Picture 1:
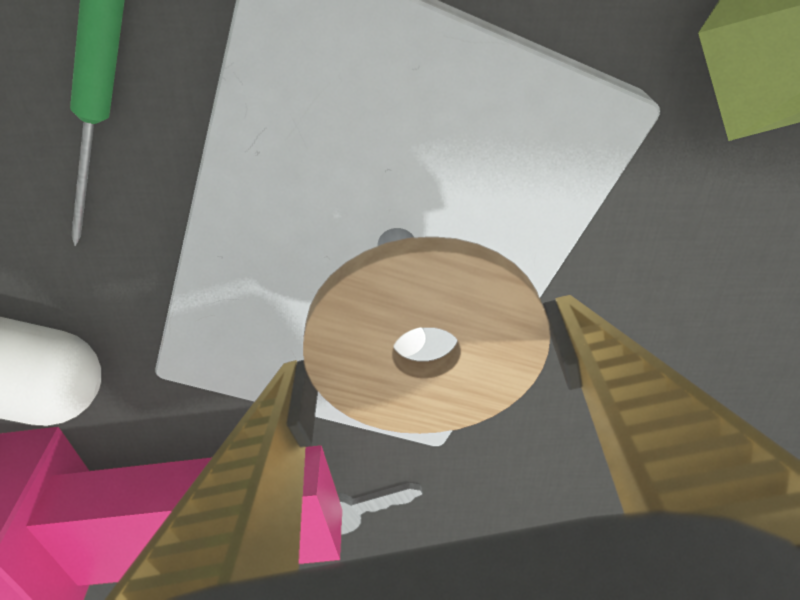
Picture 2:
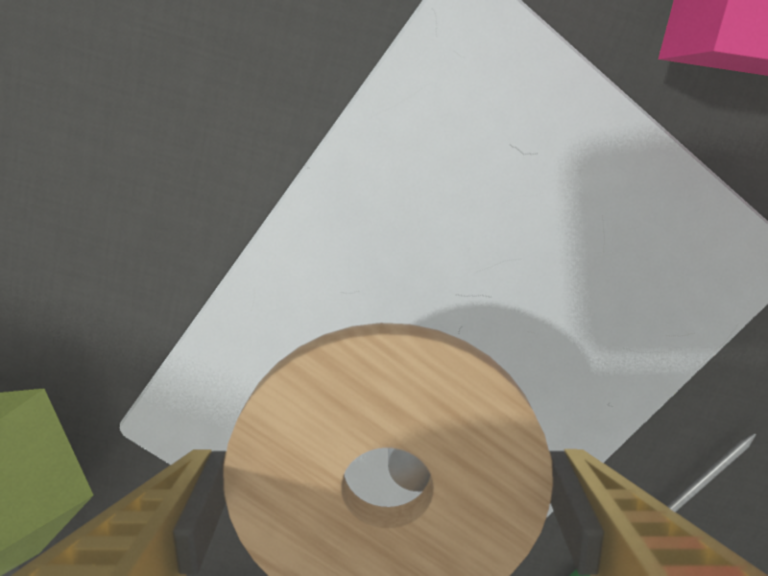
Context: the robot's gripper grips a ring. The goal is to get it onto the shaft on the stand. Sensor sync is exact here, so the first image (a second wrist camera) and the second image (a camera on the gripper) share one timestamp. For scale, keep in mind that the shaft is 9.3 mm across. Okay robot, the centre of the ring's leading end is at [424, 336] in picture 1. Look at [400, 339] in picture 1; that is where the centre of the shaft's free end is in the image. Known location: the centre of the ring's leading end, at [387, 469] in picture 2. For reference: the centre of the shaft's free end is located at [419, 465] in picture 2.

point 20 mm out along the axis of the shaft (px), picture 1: [404, 415]
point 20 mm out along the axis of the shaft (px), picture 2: [428, 565]
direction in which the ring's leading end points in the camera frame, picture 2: [0.01, -0.28, 0.96]
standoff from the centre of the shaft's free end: 0.9 mm
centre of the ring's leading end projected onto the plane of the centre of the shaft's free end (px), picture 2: [387, 465]
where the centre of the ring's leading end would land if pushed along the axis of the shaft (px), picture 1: [424, 333]
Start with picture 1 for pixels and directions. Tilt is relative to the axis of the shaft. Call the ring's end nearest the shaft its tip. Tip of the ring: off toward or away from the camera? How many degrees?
Toward, 2°
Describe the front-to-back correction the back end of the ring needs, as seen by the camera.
Leaning toward the camera
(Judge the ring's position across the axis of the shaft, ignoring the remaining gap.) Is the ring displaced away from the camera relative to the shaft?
No
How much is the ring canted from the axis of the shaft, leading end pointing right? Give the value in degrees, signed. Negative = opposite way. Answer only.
-1
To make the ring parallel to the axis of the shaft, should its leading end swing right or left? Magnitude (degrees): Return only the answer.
1° right
